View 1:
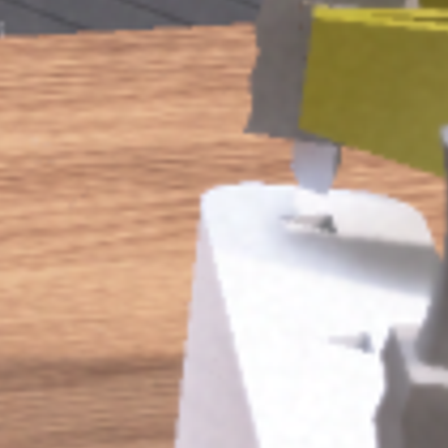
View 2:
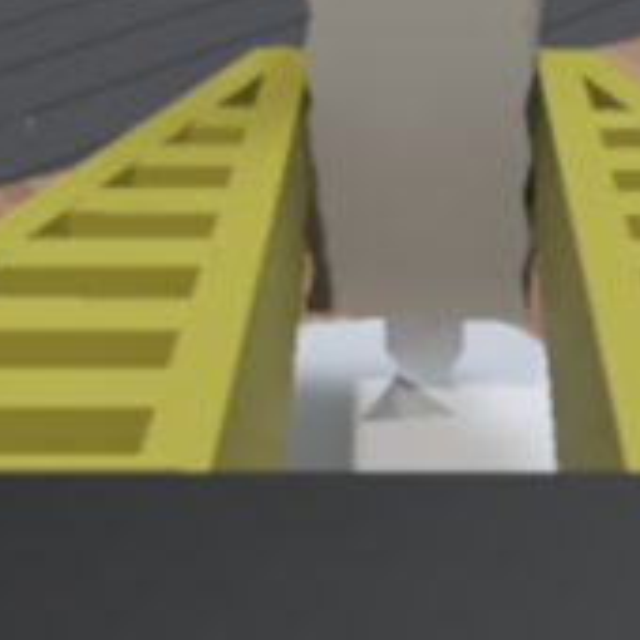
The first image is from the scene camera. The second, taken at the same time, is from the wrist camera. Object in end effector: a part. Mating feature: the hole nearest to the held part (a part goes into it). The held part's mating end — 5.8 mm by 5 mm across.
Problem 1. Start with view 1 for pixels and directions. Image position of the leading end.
(319, 191)

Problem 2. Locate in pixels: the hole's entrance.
(315, 221)

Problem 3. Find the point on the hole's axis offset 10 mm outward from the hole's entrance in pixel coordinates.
(325, 134)

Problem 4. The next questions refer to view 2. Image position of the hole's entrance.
(404, 402)

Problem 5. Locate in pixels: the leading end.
(425, 364)

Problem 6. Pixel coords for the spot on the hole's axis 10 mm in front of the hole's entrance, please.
(405, 274)

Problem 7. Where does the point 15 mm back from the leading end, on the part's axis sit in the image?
(427, 167)

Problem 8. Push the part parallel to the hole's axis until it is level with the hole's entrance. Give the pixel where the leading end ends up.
(425, 403)

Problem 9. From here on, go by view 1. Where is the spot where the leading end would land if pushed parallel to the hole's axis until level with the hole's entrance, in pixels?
(316, 217)

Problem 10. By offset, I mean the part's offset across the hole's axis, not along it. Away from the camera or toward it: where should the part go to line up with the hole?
Toward it

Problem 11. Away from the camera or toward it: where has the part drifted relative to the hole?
Away from it

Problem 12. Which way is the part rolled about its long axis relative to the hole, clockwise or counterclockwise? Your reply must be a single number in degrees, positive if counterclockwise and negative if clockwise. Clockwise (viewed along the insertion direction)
-13.9

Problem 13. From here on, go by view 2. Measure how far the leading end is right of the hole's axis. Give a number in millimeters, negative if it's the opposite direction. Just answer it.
1.5

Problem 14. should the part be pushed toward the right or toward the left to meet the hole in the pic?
toward the left
